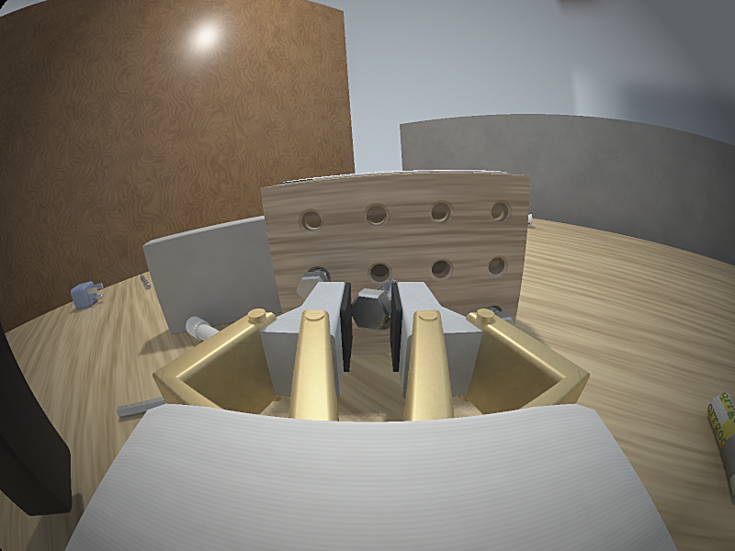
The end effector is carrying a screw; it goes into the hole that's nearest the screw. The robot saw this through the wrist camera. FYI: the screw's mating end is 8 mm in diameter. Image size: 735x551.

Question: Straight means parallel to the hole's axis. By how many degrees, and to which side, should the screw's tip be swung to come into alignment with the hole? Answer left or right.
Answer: 18 degrees, left
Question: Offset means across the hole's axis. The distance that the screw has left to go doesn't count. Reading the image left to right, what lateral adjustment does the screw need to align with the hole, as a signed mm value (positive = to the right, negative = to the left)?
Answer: -4.9 mm
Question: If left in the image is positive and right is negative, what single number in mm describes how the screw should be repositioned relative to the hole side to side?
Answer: +4.9 mm
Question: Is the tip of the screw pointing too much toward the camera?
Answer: No
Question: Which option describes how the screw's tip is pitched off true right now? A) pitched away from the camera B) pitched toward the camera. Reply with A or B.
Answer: A
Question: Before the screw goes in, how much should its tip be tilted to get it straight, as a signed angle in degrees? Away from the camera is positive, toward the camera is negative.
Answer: -11°
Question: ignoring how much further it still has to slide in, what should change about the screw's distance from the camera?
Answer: make it closer
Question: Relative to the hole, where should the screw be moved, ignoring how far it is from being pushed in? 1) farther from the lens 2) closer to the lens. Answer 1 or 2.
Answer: 2
